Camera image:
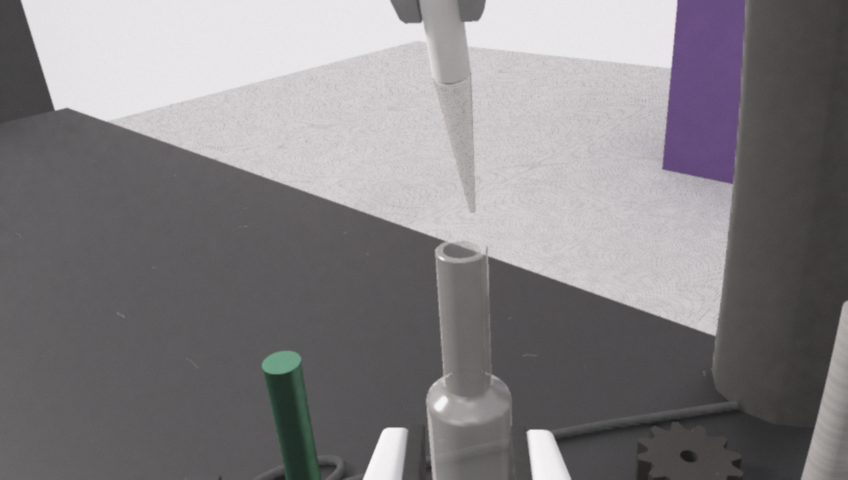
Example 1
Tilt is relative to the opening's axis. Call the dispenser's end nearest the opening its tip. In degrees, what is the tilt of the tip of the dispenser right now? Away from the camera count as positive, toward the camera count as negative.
+17°
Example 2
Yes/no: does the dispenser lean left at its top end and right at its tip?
yes
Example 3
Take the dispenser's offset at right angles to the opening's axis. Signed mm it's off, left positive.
-4.1 mm
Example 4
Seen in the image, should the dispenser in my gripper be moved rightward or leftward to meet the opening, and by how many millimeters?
Leftward, 4.1 mm
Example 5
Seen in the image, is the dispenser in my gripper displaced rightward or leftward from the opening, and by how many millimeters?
Rightward, 4.1 mm
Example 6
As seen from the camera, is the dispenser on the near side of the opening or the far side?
far
